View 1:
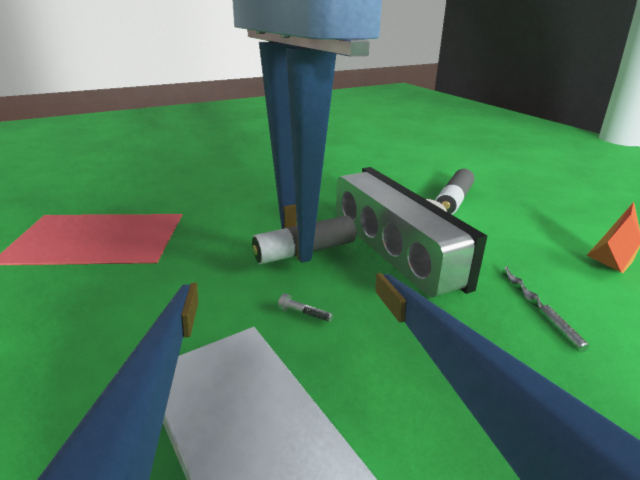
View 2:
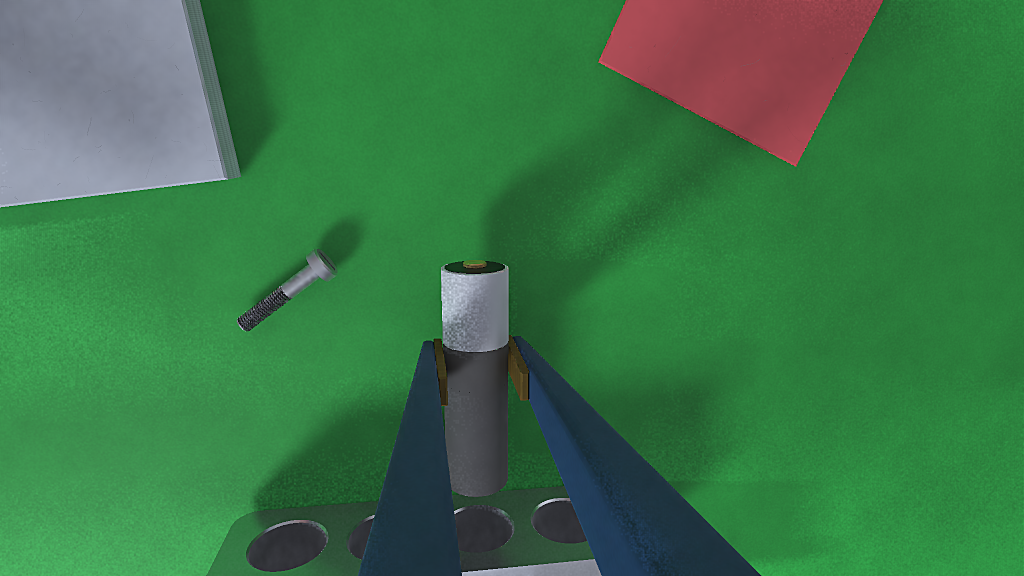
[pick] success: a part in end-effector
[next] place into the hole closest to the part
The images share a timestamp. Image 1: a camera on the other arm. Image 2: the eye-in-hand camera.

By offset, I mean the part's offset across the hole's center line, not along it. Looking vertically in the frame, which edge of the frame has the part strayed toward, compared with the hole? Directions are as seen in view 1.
The bottom edge
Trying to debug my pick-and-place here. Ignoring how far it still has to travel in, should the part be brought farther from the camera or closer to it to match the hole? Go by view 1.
Closer
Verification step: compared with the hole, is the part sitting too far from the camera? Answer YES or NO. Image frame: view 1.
YES
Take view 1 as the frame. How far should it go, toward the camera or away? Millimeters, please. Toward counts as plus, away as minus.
+1.2 mm
